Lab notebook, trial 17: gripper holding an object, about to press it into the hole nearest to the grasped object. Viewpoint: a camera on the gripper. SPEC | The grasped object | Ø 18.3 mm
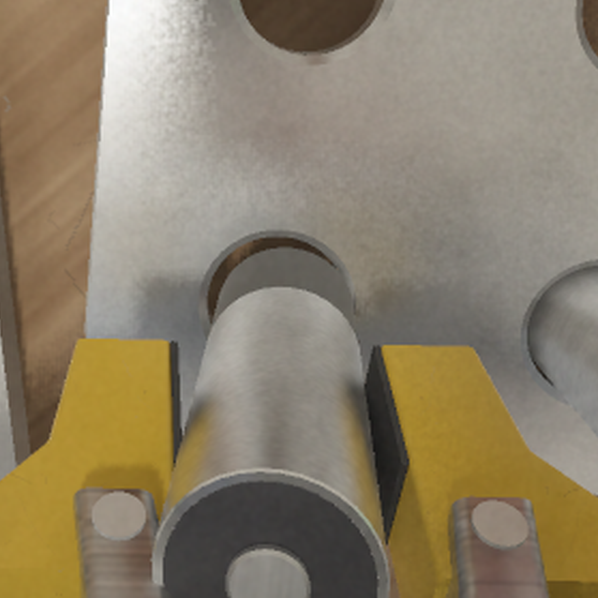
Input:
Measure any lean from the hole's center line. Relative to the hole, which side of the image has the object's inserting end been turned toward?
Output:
Right
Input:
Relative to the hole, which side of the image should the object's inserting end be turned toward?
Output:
Left
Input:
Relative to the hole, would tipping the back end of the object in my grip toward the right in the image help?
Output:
Yes
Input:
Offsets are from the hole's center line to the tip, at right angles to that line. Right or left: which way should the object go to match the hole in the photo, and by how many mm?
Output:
Left, 1 mm
